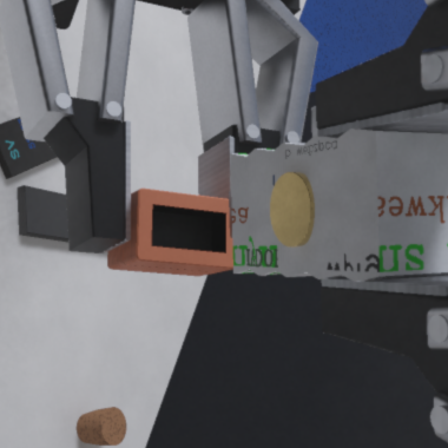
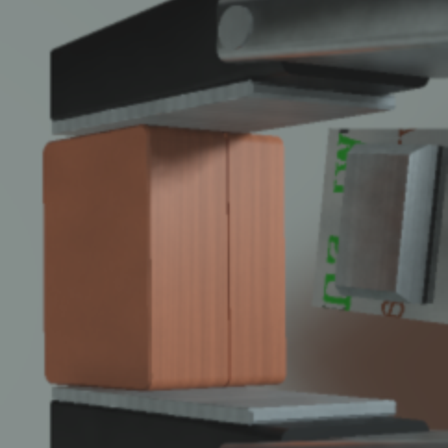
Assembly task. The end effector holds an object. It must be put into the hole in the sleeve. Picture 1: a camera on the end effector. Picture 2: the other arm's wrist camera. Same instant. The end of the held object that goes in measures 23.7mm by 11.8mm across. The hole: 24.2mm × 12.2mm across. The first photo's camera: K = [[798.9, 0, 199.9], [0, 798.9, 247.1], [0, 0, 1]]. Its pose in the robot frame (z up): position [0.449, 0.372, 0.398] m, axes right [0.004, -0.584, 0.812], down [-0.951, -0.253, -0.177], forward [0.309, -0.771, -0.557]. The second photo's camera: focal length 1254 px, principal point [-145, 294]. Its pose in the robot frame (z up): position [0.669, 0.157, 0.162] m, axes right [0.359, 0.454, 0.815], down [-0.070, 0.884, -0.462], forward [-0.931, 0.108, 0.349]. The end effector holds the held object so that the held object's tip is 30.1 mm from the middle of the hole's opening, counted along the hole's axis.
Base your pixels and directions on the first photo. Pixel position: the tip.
[263, 214]
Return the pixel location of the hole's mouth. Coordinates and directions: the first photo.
[190, 229]
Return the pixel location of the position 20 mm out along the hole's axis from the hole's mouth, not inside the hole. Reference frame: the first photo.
[222, 217]
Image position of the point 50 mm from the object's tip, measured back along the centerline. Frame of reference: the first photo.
[389, 206]
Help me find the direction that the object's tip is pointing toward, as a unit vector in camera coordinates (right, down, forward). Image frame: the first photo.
[-0.45, 0.00, 0.89]
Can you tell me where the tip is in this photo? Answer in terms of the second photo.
[371, 221]
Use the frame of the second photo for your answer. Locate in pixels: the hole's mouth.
[226, 262]
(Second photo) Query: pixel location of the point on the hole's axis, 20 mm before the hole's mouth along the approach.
[325, 264]
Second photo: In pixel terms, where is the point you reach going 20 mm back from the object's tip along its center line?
[439, 225]
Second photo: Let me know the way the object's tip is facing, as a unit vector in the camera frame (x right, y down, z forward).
[-0.80, 0.00, -0.60]
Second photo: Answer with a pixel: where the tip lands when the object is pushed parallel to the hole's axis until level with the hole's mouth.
[226, 215]
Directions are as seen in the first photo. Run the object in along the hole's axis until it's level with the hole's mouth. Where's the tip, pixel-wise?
[210, 231]
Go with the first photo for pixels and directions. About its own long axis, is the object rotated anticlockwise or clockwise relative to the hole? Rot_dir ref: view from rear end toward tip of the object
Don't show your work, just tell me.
Anticlockwise
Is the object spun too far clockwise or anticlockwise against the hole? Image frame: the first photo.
anticlockwise
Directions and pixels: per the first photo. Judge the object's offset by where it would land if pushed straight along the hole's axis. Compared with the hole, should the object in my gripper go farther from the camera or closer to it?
It should go closer to the camera.
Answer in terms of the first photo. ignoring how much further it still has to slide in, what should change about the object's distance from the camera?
make it closer
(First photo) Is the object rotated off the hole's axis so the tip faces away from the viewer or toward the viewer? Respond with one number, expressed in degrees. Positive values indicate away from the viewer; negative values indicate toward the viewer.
2
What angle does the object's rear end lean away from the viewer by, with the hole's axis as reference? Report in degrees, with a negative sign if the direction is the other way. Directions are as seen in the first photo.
-2
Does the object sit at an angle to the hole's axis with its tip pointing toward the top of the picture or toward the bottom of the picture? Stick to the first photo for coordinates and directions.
Up
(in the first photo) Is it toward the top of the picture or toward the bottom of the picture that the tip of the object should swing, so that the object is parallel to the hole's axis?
Down
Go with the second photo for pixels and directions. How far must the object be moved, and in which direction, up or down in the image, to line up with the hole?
6.6 mm down
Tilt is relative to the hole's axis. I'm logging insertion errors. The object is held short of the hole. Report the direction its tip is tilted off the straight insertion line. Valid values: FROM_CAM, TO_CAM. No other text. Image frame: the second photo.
TO_CAM
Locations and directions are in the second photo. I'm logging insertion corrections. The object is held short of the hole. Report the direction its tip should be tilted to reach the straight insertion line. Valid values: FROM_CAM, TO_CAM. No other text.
FROM_CAM
